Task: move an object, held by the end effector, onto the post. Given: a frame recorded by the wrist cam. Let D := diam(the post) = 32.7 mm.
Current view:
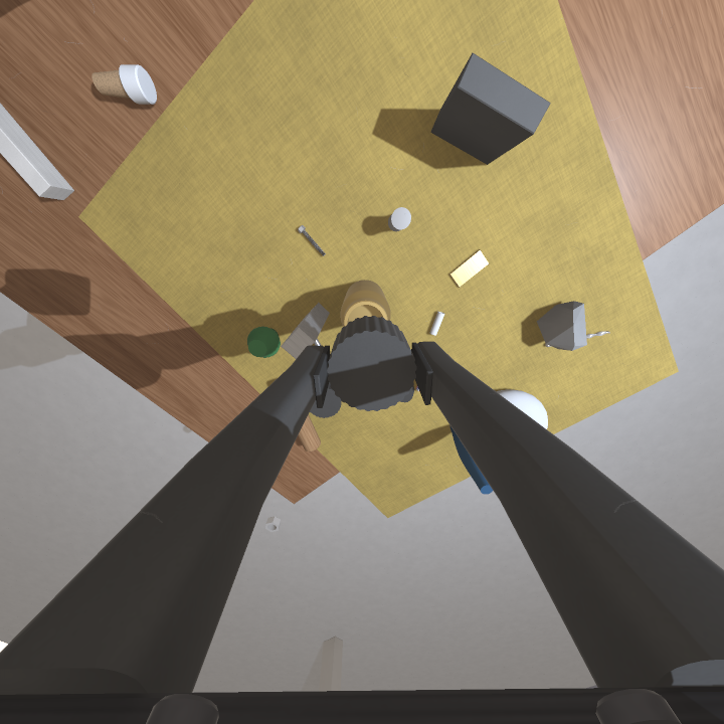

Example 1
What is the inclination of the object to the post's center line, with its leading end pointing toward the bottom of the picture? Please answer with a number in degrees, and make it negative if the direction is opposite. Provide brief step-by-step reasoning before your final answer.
Leading end at x=370, y=352
20 mm back along its center line: x=371, y=367
If it were straight, that would be at x=371, y=367
The difference has a component of 0.2 px toward the bottom of the picture
At about 1.96 px/mm, that's 0.2 / 1.96 = 0.1 mm
Its back end leans asin(0.1 / 20) = 0° that way
=> 0

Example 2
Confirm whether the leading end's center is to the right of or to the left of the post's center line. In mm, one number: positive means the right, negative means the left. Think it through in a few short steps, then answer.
Leading end at x=370, y=352, post at x=365, y=323
Gap along the axis ≈ 58.3 mm
Pushed straight on, it lands at x=368, y=323
Its miss has a component of 2.5 px to the right
Scale that way ≈ 1.37 px/mm
Offset = 2.5 / 1.37 = 1.8 mm
=> 1.8
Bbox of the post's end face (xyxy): [344, 301, 387, 343]
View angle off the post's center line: 15 deg
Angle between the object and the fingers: 1 deg
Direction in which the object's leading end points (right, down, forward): [0.00, -0.40, 0.92]
